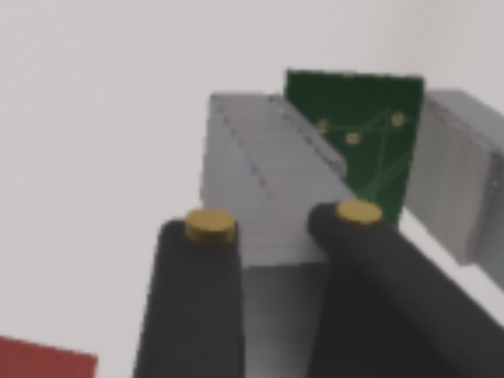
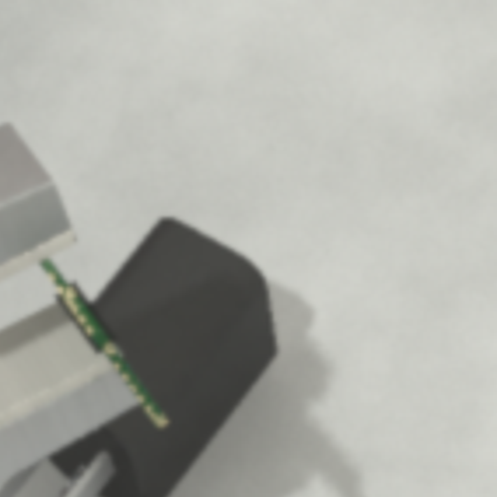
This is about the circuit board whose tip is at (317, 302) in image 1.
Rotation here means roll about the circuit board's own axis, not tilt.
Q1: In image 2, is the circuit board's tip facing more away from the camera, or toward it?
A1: toward
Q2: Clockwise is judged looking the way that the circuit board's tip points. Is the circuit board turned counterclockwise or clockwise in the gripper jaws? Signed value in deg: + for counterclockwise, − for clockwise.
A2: -12
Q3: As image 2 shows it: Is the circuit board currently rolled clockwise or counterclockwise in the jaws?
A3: counterclockwise
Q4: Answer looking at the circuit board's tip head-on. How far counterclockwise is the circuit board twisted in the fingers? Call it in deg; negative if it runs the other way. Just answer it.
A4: +12
